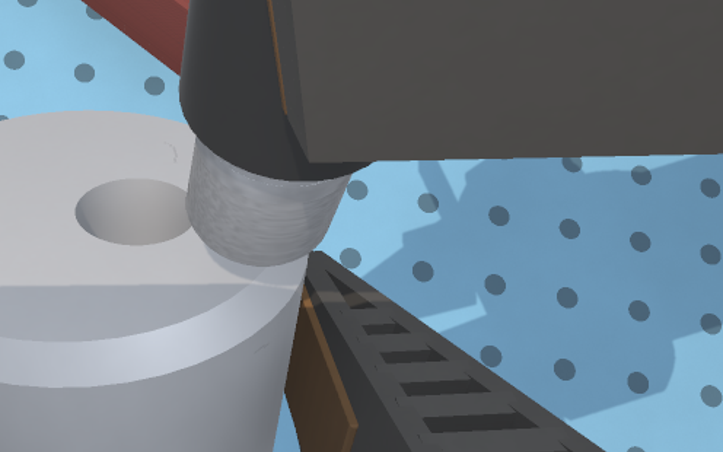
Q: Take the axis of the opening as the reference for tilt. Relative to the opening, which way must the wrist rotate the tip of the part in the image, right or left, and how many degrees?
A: Right, 4 degrees
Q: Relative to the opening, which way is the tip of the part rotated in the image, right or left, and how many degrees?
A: Left, 4 degrees
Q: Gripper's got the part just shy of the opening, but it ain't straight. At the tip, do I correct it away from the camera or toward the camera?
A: Toward
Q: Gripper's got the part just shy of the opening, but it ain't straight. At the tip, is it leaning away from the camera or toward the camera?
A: Away
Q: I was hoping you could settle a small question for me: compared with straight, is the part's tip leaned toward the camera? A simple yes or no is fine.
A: No
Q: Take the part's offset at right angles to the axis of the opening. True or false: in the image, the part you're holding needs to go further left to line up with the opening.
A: True
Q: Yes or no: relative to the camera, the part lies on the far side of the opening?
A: No
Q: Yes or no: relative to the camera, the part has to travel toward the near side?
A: No
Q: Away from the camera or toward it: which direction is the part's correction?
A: Away from the camera.
